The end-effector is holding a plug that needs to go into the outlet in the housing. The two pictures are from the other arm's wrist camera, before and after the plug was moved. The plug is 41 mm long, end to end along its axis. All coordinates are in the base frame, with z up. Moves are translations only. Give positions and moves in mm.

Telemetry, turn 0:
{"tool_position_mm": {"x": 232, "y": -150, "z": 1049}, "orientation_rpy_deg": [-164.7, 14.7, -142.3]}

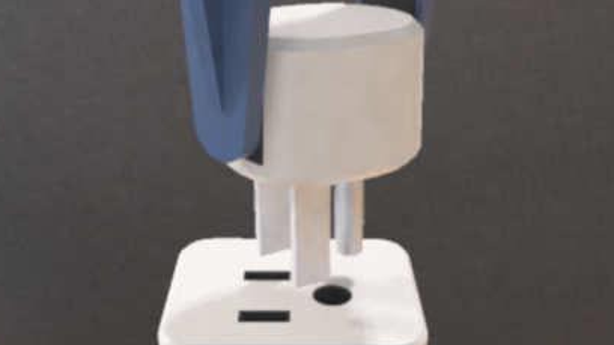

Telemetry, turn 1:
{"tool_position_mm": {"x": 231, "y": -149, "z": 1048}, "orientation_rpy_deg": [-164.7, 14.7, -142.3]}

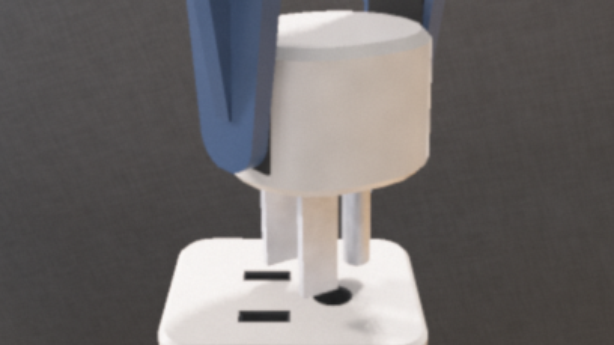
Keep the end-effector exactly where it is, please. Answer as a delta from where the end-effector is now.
{"x": 0, "y": 0, "z": 0}
